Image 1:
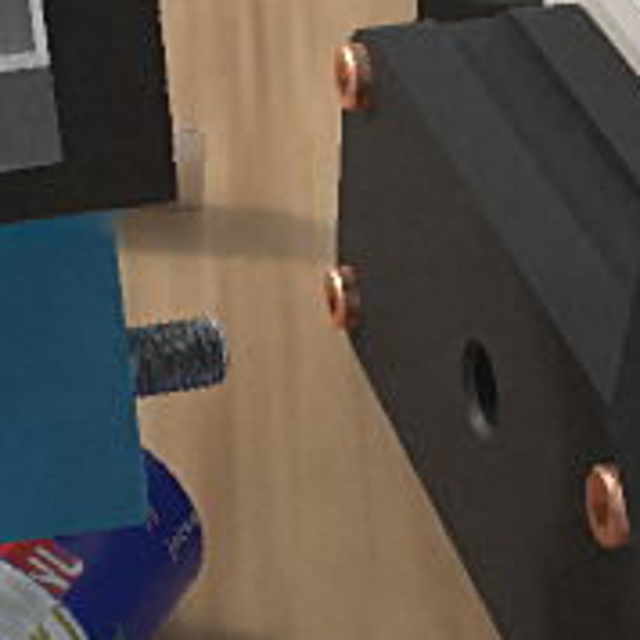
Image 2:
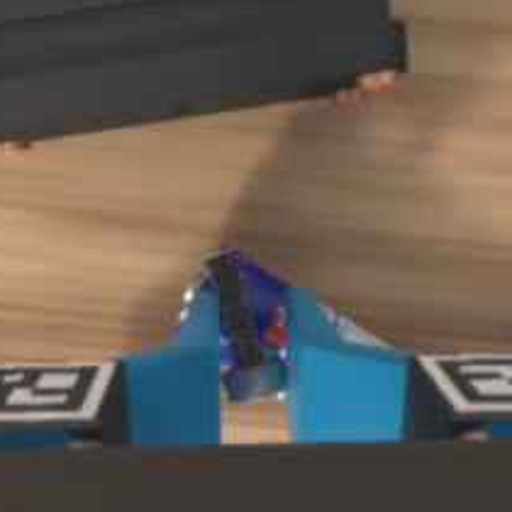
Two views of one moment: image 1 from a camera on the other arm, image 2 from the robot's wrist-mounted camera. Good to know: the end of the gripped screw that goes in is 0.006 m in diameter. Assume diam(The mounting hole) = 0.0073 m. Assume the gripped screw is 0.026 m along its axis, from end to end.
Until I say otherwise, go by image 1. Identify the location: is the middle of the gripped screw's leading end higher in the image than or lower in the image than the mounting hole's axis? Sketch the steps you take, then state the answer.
Tip at [214, 350], mounting hole at [479, 389]
Gap along the axis ≈ 23.9 mm
Pushed straight in, it lands at [488, 309]
Its miss has a component of 77.3 px up in the image
Scale that way ≈ 11.72 px/mm
Offset = 77.3 / 11.72 = 6.6 mm
Final answer: Higher
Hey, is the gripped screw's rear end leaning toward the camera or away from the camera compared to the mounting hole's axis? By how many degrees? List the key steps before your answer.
If it were straight, the gripped screw would be seen about 78° from end-on
It's seen about 67° from end-on
Its rear end leans 78 - 67 = 11° toward the camera, so its tip points away from the camera
Final answer: Toward, 11°
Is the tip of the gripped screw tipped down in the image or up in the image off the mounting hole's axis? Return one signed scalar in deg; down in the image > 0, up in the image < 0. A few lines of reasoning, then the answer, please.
Tip at [214, 350]
10 mm back along its center line: [101, 368]
If it were straight, that would be at [95, 367]
The difference has a component of 1.9 px down in the image
At about 12.34 px/mm, that's 1.9 / 12.34 = 0.2 mm
Its rear end leans asin(0.2 / 10) = 1° that way, so its tip points up in the image
Final answer: -1
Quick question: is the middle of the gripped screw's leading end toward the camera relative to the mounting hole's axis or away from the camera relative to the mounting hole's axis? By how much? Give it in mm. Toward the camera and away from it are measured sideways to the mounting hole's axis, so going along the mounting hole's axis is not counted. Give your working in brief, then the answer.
Image 1: tip at [214, 350], mounting hole at [479, 389]
Image 2: tip at [216, 252], mounting hole at [194, 108]
Let g be the gap along the axis, d the offset away from image 1's camera, and s the offset downward in image 1
s ≈ -6.6 mm
In image 1 it looks 20.9 mm out along the axis: 0.95 g + 0.31 d + 0.01 s = 20.9
In image 2 it looks 0.0 mm across the axis (right is positive): -0.76 d + 0.65 s = 0.0
Solving: g = 23.9 mm, d = -5.6 mm
Final answer: Toward, 5.6 mm
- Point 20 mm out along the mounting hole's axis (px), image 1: [256, 423]
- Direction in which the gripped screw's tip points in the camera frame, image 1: [0.92, -0.17, 0.36]
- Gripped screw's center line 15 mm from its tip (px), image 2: [242, 336]
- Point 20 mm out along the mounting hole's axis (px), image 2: [212, 225]
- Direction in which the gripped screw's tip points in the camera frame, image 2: [-0.30, -0.94, -0.17]
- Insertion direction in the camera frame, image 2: [-0.14, -0.95, -0.28]
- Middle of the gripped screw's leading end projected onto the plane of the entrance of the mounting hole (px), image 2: [193, 104]
